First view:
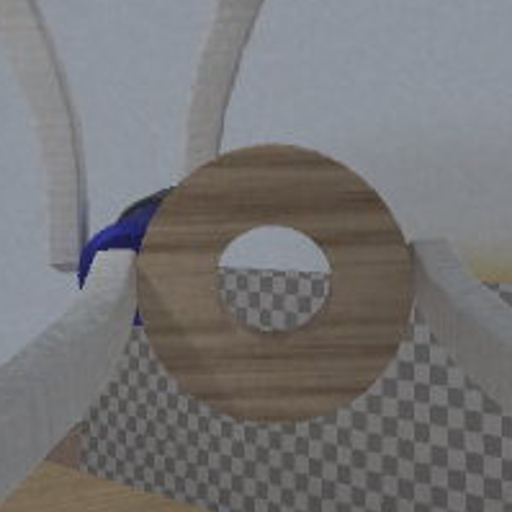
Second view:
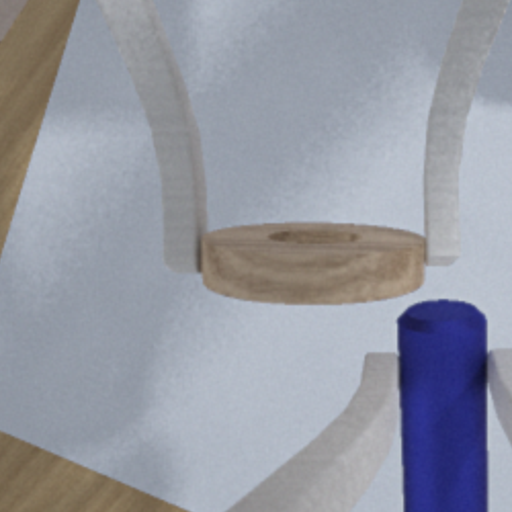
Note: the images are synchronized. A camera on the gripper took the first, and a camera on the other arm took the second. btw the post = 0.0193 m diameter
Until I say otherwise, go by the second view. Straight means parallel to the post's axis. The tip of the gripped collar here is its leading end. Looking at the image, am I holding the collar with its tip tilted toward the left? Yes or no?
Yes
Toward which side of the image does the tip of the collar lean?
Left
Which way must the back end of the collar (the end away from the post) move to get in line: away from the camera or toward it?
Toward it
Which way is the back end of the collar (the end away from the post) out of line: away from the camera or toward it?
Away from the camera
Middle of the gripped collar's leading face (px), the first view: (273, 274)
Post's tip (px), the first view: (128, 275)
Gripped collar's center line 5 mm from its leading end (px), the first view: (273, 280)
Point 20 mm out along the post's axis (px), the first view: (114, 291)
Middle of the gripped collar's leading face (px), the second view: (315, 279)
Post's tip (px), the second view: (441, 309)
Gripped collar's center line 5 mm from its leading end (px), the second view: (315, 256)
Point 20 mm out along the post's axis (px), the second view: (439, 217)
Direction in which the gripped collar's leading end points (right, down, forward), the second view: [-0.03, 0.99, 0.16]
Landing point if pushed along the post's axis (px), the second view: (317, 313)
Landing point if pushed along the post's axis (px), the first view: (272, 269)
